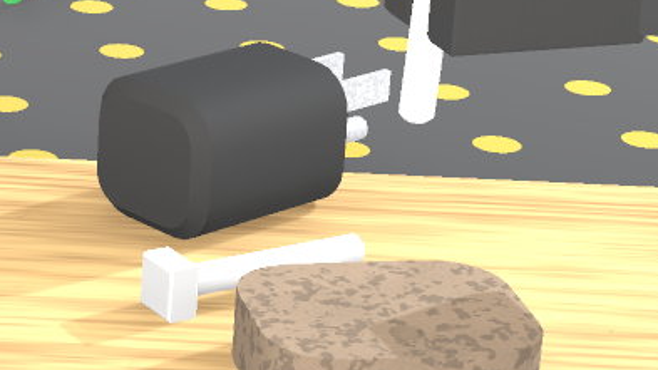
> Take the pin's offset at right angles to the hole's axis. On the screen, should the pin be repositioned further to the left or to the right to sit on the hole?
It should be repositioned further to the right.
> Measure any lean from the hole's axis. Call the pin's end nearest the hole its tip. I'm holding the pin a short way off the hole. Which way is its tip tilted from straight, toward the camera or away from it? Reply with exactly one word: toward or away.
away
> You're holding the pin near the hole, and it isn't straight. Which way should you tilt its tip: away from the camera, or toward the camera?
toward
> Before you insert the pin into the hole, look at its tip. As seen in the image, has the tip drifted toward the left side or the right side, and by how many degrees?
The left side, 2.5 degrees
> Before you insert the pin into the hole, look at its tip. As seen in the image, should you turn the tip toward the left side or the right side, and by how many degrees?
The right side, 2.5 degrees
